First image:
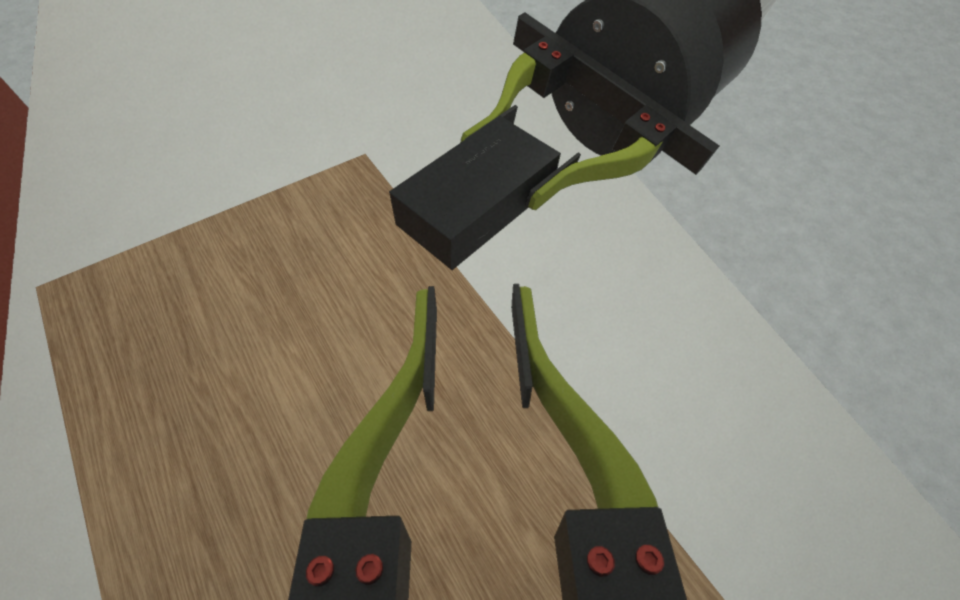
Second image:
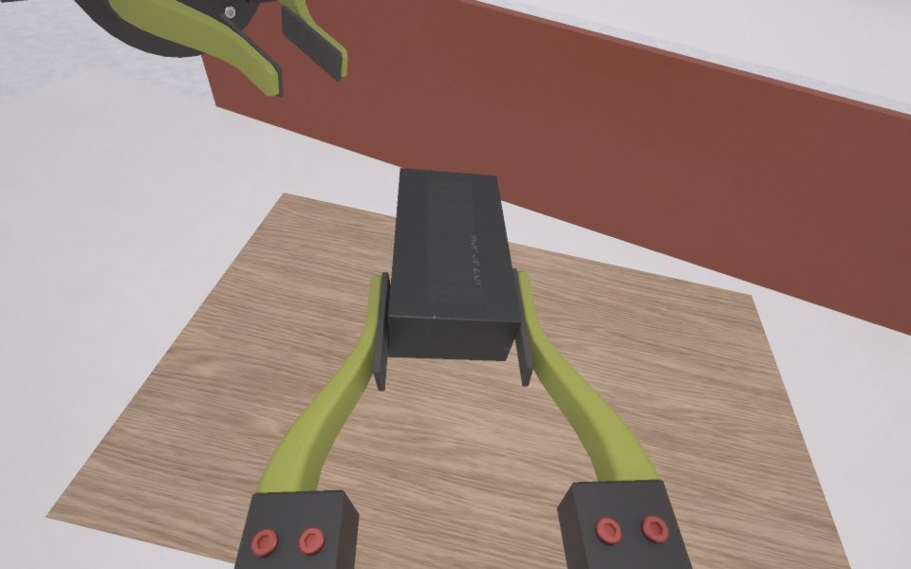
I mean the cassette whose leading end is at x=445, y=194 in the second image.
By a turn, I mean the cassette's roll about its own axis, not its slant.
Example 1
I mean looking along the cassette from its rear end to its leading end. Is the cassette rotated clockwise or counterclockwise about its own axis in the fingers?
Clockwise

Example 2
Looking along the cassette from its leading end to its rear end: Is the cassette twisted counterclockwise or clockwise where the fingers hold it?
Counterclockwise
